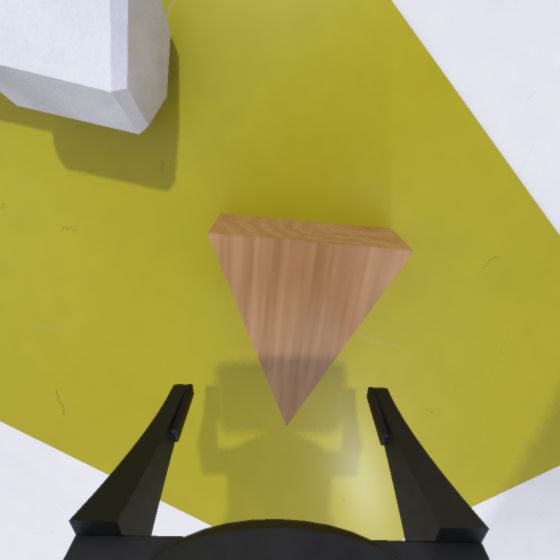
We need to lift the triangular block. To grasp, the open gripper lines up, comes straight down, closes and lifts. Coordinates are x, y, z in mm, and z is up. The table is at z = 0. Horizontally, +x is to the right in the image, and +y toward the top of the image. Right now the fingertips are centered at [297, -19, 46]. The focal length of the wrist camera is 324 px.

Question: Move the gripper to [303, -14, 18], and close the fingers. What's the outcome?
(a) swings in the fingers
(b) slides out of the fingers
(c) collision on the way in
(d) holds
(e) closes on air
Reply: d

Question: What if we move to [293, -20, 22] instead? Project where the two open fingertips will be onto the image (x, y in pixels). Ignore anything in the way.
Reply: [200, 350] and [348, 352]

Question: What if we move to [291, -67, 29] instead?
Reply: [202, 435] and [337, 437]

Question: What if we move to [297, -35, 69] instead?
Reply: [182, 472] and [376, 475]

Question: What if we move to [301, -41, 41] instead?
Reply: [212, 417] and [368, 420]
